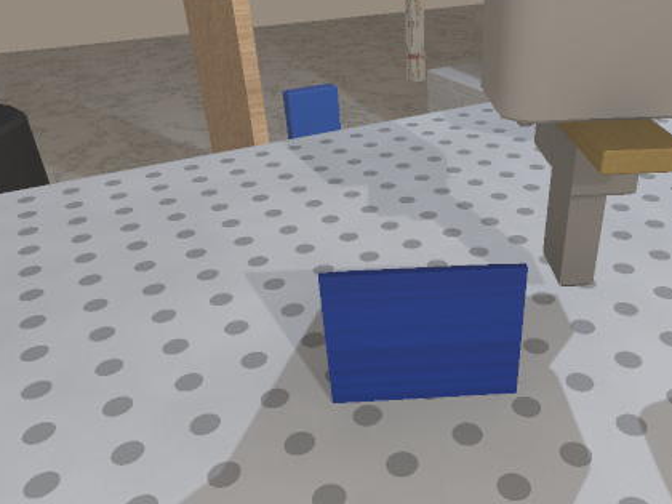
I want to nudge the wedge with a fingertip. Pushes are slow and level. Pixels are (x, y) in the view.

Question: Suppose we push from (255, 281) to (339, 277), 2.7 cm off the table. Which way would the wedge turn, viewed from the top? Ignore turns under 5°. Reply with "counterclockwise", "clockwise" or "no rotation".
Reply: no rotation
